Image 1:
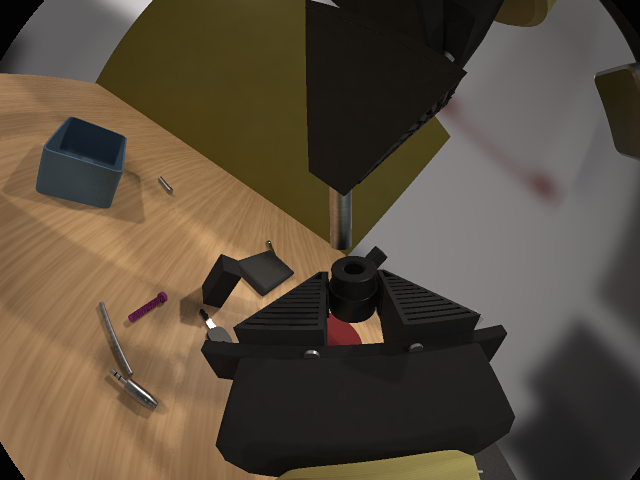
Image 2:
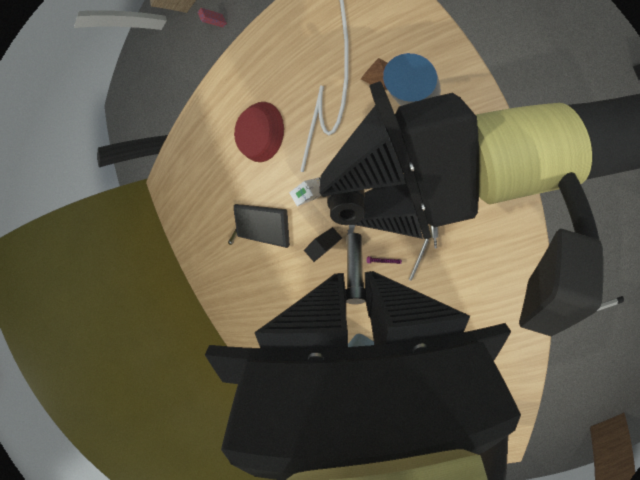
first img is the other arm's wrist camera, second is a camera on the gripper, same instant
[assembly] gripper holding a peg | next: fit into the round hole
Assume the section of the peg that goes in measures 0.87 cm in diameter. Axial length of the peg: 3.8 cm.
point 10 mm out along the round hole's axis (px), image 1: [354, 248]
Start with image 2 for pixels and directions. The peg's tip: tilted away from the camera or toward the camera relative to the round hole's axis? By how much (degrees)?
toward, 1°
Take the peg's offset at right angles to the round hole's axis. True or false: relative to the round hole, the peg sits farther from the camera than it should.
True
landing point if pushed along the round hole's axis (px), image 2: [352, 220]
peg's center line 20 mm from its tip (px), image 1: [340, 198]
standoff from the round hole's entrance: 12.1 mm
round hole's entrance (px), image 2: [347, 215]
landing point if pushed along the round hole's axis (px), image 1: [341, 269]
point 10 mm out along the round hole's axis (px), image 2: [348, 229]
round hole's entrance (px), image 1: [354, 267]
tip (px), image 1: [340, 245]
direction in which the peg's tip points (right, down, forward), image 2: [0.03, -0.87, 0.49]
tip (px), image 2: [354, 236]
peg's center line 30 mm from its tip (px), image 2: [355, 286]
